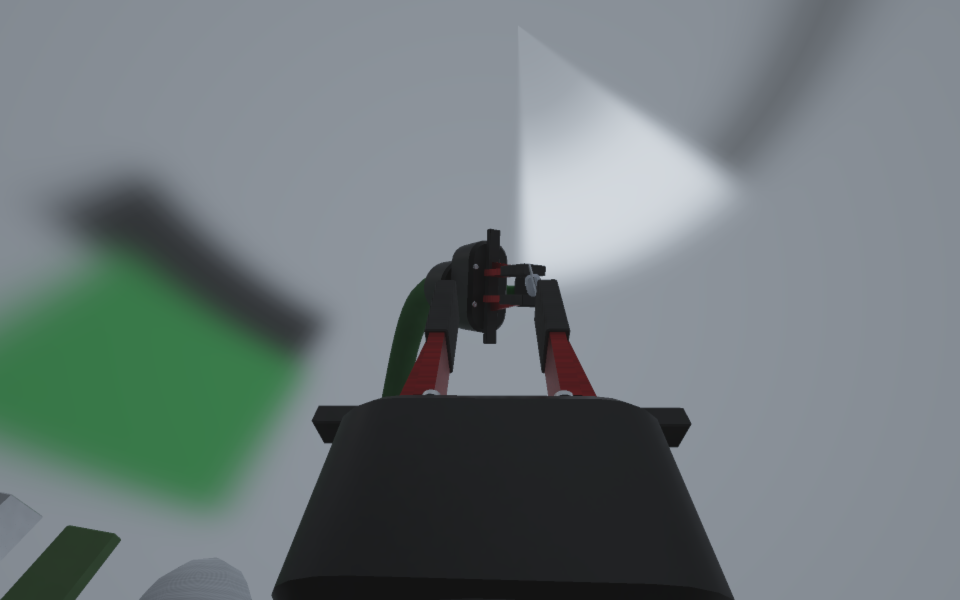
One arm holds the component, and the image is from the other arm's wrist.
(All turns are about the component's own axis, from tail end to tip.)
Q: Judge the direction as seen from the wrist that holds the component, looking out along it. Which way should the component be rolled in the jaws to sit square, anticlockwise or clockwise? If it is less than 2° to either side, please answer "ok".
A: anticlockwise
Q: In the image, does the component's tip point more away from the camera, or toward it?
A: toward
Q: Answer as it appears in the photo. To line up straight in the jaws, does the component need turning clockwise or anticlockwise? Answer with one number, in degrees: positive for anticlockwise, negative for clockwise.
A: -17
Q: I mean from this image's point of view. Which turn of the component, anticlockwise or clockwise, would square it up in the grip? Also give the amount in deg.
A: clockwise, 17°
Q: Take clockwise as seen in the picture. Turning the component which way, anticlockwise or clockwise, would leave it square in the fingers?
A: clockwise
